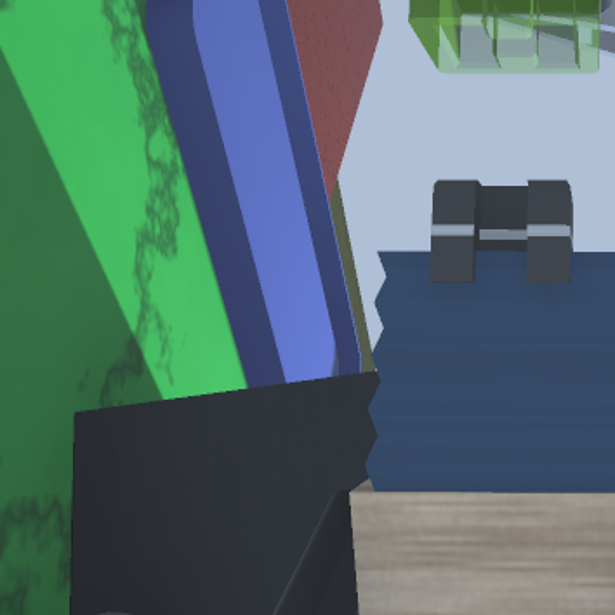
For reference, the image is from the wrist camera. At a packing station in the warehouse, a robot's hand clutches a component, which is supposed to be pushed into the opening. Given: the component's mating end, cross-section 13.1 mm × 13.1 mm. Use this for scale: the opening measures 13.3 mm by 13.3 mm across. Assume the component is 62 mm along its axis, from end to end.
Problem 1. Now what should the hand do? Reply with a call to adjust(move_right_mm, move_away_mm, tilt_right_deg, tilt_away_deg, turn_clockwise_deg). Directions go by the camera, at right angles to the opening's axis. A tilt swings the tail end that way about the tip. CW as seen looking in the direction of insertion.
adjust(0.0, 0.0, 0, 0, 0)

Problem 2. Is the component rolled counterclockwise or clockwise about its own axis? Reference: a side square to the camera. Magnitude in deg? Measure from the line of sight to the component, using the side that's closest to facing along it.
counterclockwise, 6°
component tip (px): [508, 189]
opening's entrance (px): [512, 48]
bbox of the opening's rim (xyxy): [441, 27, 575, 67]
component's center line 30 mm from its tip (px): [501, 497]
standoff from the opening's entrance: 15.3 mm
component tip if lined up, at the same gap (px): [508, 189]
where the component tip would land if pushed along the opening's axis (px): [511, 48]
